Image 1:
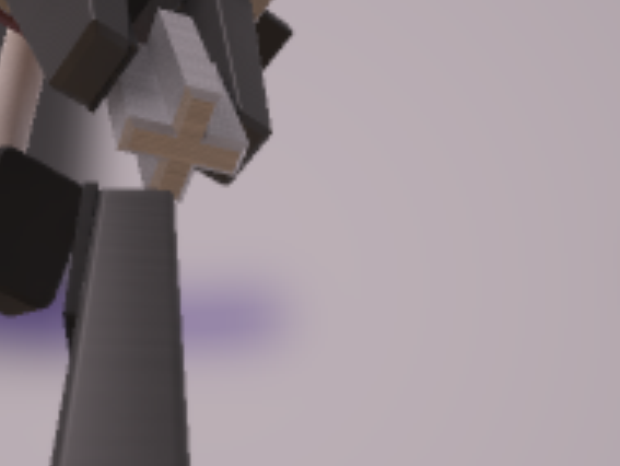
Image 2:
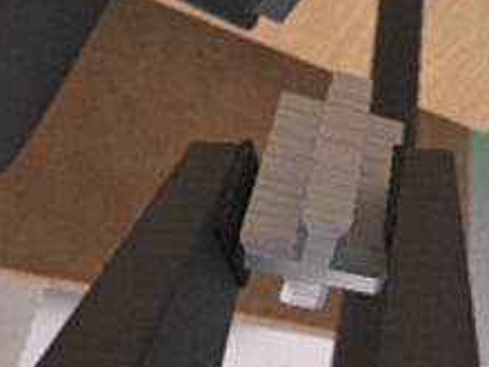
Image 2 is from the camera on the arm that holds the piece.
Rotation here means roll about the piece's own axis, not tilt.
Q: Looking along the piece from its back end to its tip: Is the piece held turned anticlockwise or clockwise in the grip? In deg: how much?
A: 18° clockwise
